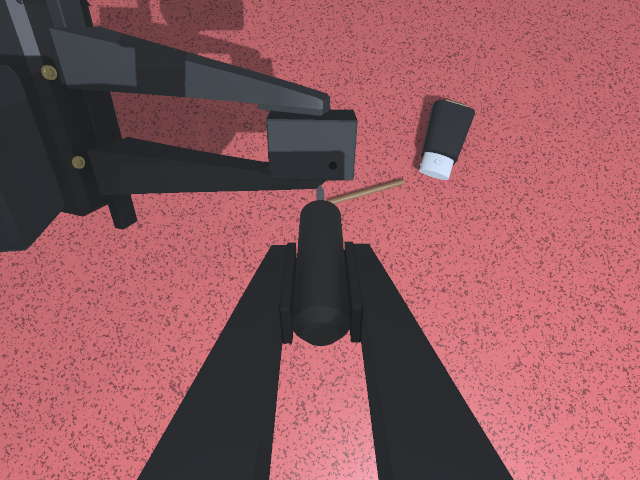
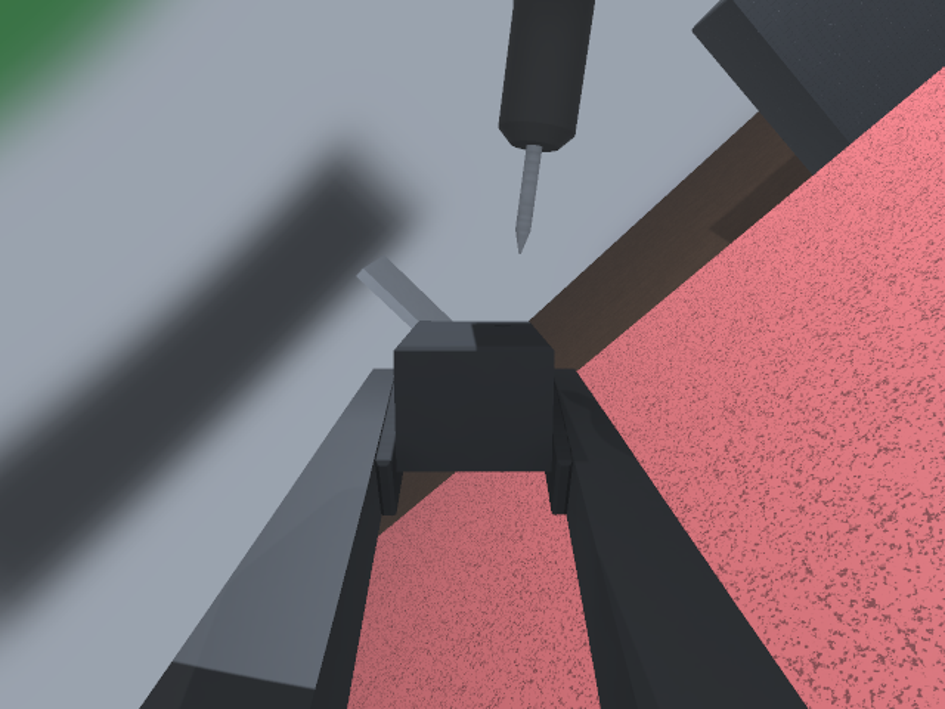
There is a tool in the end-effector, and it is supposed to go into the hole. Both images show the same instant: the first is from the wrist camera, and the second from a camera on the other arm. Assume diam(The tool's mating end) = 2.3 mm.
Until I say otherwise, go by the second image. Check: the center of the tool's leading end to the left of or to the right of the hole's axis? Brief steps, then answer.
Tip at (519, 253), hole at (502, 325)
Gap along the axis ≈ 11.2 mm
Pushed straight in, it lands at (518, 329)
Its miss has a component of 16.1 px to the right
Scale that way ≈ 6.47 px/mm
Offset = 16.1 / 6.47 = 2.5 mm
Final answer: Right

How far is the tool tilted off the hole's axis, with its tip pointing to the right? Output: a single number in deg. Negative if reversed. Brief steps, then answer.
Tip at (519, 253)
30 mm back along its center line: (549, 34)
If it were straight, that would be at (522, 32)
The difference has a component of 26.9 px to the right
At about 7.28 px/mm, that's 26.9 / 7.28 = 3.7 mm
Its tail end leans asin(3.7 / 30) = 7° that way, so its tip points to the left
Final answer: -7

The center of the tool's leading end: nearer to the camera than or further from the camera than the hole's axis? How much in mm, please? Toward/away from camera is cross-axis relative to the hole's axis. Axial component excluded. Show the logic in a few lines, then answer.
The second image: tip at (519, 253), hole at (502, 325)
The first image: tip at (320, 185), hole at (332, 165)
Let g be the gap along the axis, d the offset away from the second image's camera, and s the offset to the right in the second image
s ≈ 2.5 mm
In the second image it looks 10.6 mm out along the axis: 0.99 g + 0.12 d = 10.6
In the first image it looks -4.4 mm across the axis (right is positive): 0.98 d - 0.2 s = -4.4
Solving: g = 11.2 mm, d = -4.0 mm
Final answer: 4.0 mm nearer
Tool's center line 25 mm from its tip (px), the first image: (320, 235)
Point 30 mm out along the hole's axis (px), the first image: (337, 205)
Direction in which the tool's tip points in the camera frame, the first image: [-0.01, -0.62, 0.79]
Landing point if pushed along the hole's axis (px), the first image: (320, 171)
